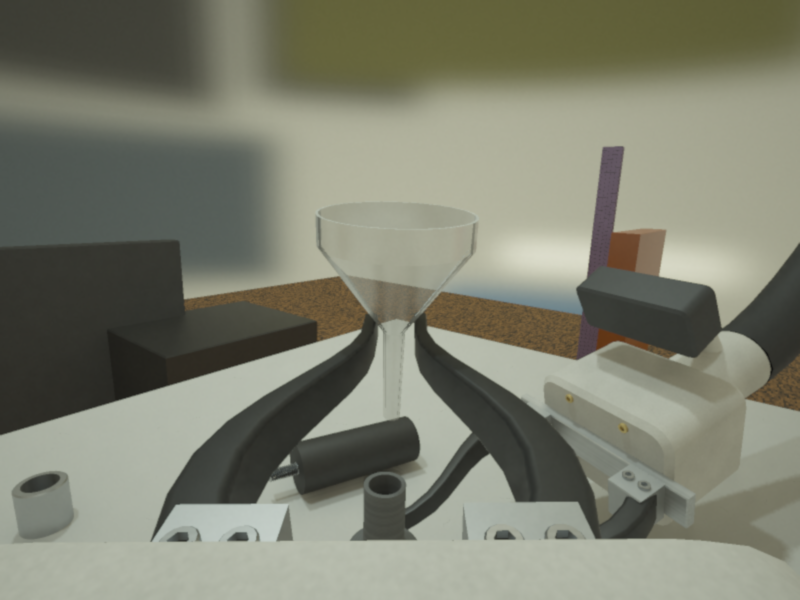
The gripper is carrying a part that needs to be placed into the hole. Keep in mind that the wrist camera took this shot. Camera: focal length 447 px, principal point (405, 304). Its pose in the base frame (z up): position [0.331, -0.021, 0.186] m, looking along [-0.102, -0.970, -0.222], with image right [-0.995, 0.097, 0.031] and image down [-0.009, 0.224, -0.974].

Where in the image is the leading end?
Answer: (391, 415)
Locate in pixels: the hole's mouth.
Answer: (385, 484)
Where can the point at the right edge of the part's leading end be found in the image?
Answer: (399, 415)
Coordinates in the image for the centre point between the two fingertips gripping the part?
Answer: (396, 323)
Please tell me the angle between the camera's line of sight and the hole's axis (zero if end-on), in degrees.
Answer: 55
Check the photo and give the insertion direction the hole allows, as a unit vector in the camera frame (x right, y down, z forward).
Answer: [-0.03, 0.97, 0.22]
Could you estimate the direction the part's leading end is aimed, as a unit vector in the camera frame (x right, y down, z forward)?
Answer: [-0.04, 0.93, 0.36]
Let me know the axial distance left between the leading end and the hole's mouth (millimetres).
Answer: 29.4
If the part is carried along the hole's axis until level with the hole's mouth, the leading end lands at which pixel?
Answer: (389, 484)
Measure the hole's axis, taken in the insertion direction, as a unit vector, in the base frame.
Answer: [0.00, 0.00, -1.00]
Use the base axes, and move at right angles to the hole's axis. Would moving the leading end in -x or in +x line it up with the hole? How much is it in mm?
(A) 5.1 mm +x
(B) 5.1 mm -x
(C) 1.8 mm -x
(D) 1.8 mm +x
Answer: D
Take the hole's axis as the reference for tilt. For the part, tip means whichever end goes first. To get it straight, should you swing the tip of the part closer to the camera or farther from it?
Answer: closer
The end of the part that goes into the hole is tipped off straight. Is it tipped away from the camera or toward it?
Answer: away
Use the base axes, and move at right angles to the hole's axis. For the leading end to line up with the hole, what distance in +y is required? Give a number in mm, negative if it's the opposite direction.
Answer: -0.2
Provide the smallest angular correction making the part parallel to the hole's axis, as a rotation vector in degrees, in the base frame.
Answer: [8, 0, 0]
